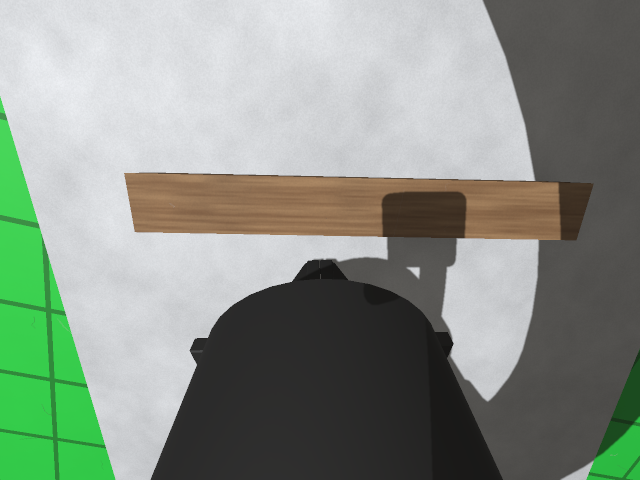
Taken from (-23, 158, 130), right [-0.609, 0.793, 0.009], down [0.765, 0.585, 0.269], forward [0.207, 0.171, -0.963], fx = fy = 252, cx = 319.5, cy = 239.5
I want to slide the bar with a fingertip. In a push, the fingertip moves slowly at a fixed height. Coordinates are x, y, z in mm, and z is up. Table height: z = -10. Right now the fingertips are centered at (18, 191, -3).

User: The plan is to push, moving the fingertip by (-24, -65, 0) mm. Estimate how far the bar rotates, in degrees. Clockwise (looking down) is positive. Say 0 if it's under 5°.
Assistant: 19
